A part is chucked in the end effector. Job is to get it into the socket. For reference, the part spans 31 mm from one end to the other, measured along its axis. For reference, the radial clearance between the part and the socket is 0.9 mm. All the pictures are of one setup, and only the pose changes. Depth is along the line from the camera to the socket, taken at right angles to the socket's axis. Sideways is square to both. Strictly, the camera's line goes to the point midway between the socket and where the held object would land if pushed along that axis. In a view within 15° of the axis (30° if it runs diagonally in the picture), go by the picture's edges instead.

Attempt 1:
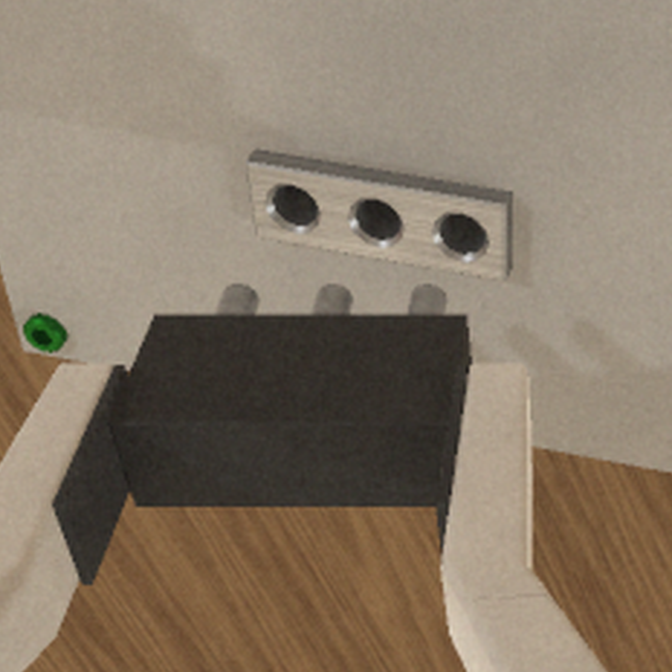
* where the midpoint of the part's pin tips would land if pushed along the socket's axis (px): (380, 225)

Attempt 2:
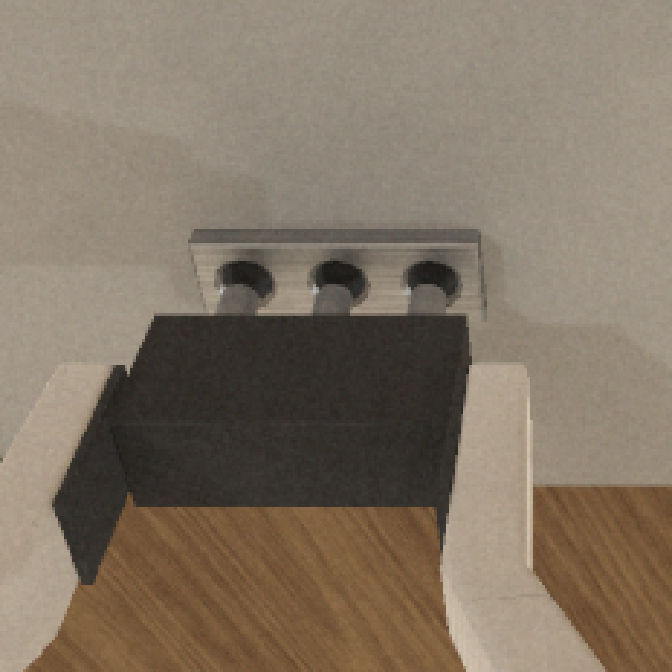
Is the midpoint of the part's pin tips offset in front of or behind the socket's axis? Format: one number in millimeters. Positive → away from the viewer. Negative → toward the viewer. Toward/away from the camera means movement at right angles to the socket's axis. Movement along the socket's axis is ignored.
0.0
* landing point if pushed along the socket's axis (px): (338, 284)

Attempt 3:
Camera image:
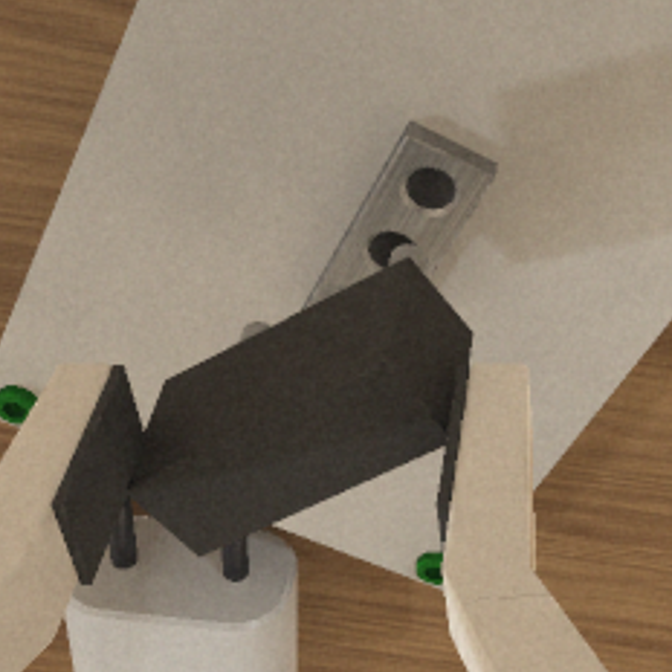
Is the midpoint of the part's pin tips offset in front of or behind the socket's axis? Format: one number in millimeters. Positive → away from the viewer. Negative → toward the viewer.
-0.3
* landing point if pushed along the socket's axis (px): (349, 241)

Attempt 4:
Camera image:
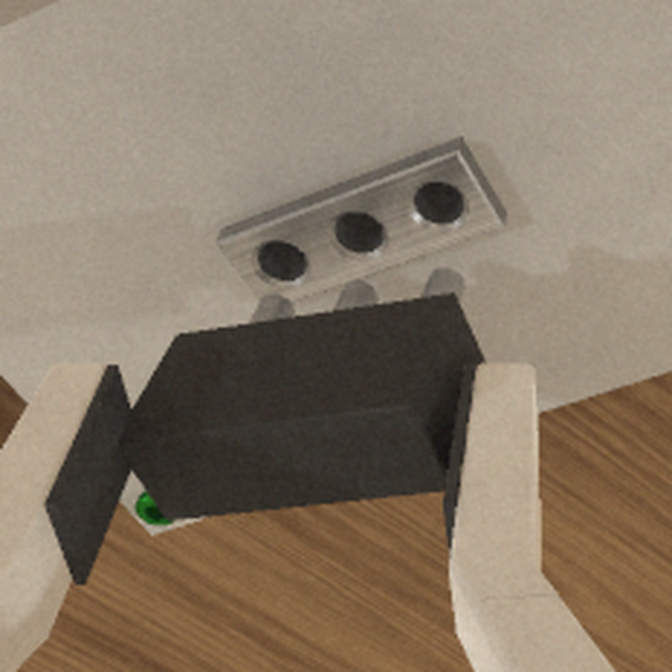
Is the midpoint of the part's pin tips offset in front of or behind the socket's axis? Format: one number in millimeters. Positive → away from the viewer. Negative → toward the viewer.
1.9
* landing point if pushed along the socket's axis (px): (373, 253)

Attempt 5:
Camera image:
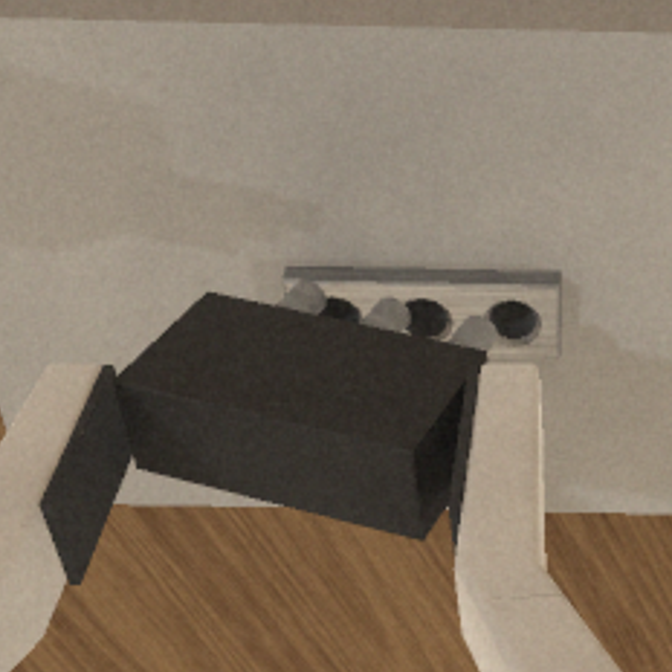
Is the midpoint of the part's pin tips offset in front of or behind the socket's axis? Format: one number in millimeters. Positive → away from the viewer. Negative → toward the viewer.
-6.9
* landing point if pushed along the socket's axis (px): (401, 276)

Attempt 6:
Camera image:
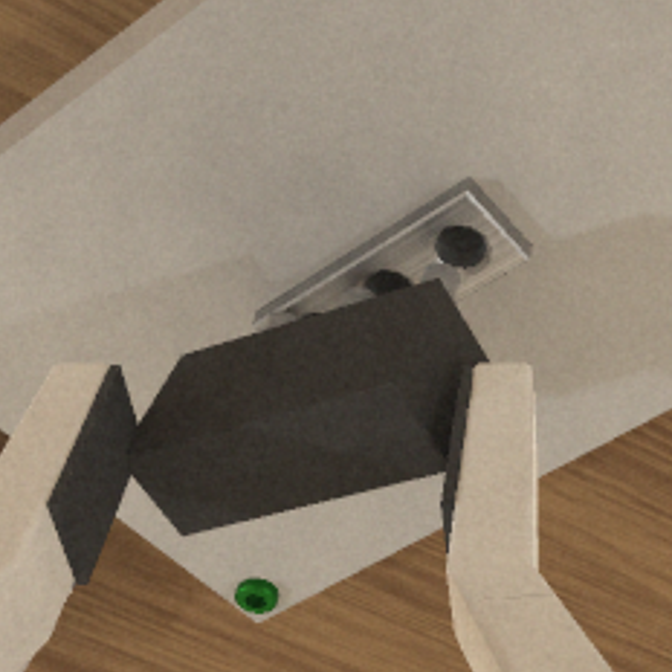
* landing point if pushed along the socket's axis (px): (364, 292)

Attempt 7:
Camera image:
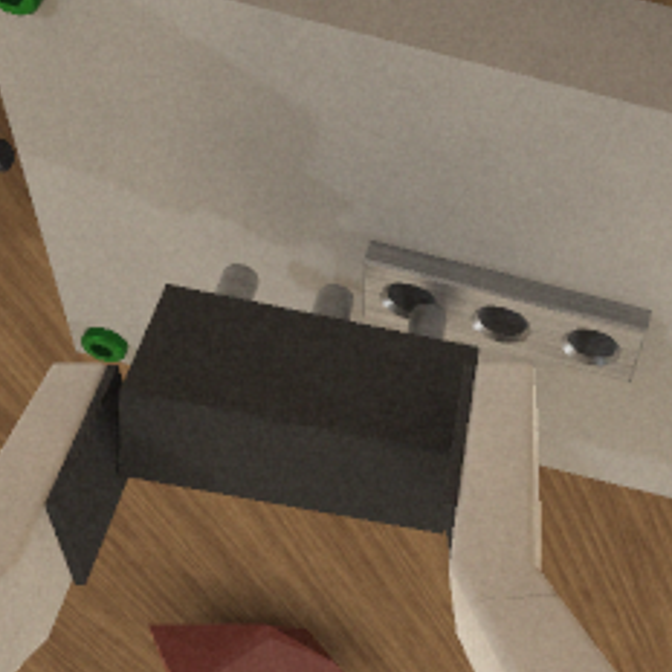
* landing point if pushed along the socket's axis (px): (340, 285)

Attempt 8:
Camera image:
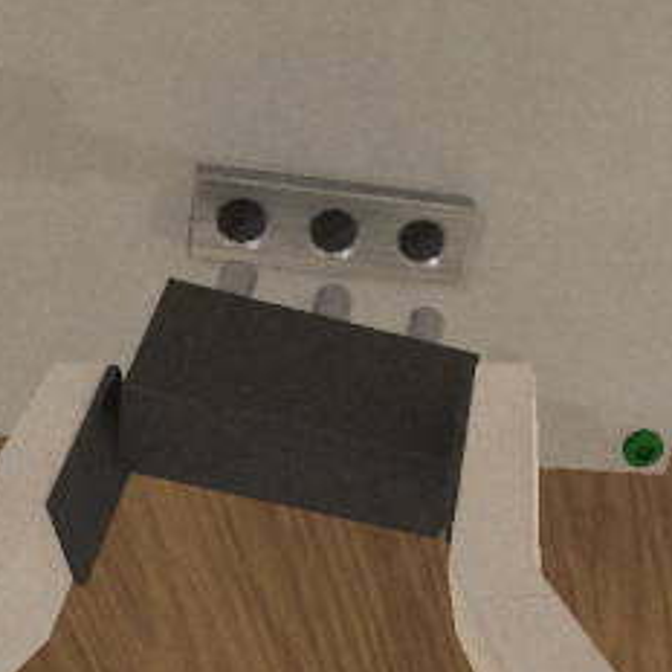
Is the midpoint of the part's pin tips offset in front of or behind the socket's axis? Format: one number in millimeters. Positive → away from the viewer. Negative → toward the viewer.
1.8
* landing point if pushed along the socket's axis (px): (326, 246)
